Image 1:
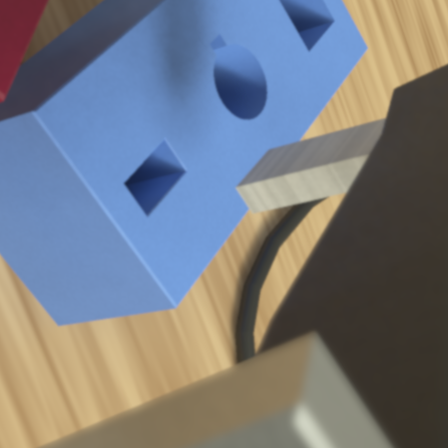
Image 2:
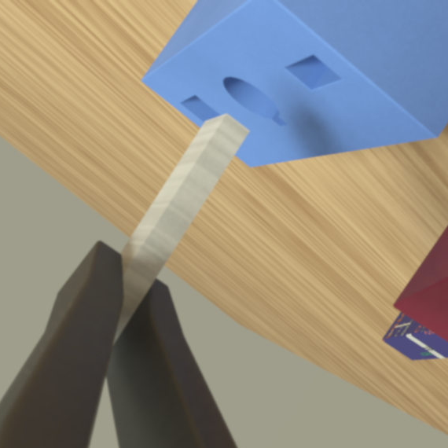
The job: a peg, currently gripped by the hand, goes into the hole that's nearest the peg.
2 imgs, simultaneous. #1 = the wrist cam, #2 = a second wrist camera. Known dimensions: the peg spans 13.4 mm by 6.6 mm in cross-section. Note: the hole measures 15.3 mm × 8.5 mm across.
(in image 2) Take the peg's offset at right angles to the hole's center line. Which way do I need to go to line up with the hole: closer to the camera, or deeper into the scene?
Closer to the camera.
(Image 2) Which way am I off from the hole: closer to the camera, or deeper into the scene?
Deeper into the scene.
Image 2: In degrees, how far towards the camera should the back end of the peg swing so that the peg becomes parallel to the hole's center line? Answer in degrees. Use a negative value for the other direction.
-1
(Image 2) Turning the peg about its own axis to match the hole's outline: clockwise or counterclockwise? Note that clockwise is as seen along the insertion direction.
counterclockwise
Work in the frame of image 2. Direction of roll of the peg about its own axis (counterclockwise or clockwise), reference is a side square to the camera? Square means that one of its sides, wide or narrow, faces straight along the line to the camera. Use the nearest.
clockwise
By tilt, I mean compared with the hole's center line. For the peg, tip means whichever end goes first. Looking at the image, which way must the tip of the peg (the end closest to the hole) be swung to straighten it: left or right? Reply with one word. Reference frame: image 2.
right
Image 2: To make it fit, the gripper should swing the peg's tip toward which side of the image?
Right
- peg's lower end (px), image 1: (260, 180)
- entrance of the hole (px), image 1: (156, 176)
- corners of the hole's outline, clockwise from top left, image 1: (165, 139), (186, 170), (147, 215), (124, 182)
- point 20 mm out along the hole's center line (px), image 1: (228, 158)
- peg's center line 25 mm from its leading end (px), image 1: (356, 157)
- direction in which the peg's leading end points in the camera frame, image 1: [-0.83, 0.22, 0.52]
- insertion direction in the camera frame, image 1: [-0.85, 0.21, 0.48]
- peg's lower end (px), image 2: (226, 125)
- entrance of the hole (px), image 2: (312, 74)
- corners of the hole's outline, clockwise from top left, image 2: (284, 68), (313, 55), (342, 79), (310, 90)
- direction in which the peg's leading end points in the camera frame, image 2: [0.54, -0.84, 0.05]
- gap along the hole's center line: 20 mm
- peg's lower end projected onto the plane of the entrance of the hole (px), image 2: (277, 53)
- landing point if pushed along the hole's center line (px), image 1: (187, 197)
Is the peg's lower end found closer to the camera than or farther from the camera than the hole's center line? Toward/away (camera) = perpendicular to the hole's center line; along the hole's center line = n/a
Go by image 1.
farther
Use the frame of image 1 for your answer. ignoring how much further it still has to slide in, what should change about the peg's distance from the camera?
make it closer
